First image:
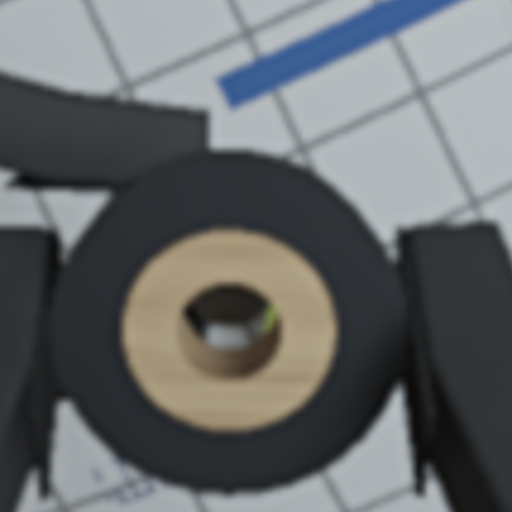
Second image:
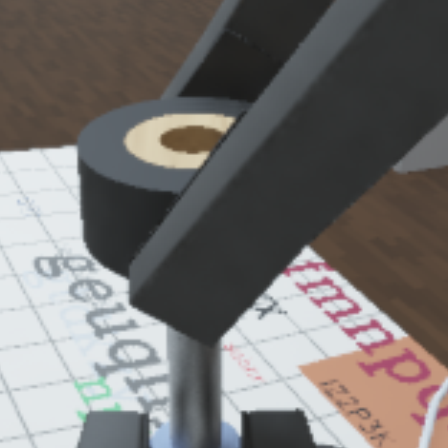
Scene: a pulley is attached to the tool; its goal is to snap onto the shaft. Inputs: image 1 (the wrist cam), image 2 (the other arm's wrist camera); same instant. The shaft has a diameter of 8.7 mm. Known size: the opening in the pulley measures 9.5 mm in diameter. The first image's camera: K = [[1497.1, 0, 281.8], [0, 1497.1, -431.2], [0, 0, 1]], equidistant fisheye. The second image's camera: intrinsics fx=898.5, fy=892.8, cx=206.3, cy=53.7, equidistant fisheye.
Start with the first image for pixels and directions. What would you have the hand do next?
It's lined up and straight, so push it straight on.
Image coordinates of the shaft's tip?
(229, 289)
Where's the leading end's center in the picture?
(229, 302)
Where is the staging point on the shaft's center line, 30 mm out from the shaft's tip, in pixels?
(232, 345)
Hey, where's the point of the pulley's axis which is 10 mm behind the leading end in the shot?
(229, 321)
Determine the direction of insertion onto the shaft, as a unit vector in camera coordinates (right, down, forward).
[-0.04, 0.31, 0.95]
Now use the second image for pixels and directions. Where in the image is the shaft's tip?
(193, 276)
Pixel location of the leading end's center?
(194, 233)
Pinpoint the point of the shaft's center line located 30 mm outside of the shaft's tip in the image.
(191, 89)
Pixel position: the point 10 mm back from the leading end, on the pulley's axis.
(193, 172)
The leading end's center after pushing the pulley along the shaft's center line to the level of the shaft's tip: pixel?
(194, 276)
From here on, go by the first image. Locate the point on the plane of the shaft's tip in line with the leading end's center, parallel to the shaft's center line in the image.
(228, 290)
